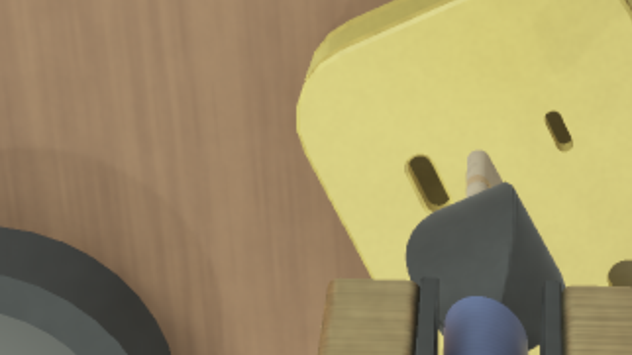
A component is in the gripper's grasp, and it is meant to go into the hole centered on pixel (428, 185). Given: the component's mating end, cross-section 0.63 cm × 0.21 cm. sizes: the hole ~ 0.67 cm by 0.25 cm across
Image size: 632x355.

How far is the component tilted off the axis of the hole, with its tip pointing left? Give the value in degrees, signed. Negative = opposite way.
1
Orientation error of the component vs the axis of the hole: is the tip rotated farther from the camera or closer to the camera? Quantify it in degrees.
6 degrees closer
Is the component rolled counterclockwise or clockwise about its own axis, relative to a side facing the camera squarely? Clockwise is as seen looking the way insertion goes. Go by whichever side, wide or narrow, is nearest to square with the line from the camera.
Counterclockwise
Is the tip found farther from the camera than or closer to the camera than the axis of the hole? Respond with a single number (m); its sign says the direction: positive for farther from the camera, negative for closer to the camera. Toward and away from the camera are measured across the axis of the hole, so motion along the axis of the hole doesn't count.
-0.0065
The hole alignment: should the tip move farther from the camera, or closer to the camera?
Farther
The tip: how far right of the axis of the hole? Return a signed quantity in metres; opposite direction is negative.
0.0057
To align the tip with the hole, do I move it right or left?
Left
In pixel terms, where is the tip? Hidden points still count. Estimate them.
(488, 175)
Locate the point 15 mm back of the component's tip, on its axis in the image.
(487, 259)
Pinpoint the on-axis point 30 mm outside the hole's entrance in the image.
(413, 320)
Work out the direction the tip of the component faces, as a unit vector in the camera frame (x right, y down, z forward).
[0.03, -0.53, 0.85]
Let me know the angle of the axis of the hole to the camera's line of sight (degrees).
23
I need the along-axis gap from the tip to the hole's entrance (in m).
0.0117
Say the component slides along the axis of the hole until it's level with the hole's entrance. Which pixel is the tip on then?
(489, 130)
